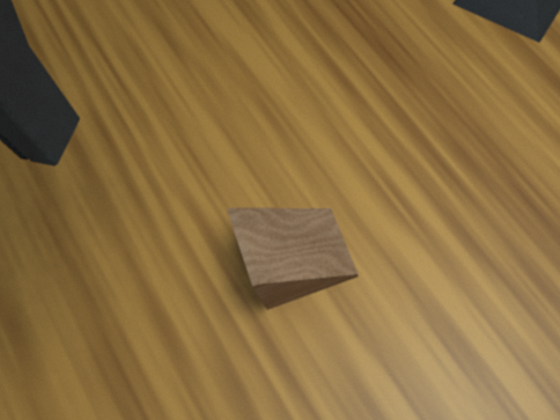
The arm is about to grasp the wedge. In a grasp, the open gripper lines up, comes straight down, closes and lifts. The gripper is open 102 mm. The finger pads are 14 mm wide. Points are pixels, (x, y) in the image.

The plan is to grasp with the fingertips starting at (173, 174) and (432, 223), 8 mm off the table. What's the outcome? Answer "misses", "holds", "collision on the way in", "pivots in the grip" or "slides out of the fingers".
slides out of the fingers
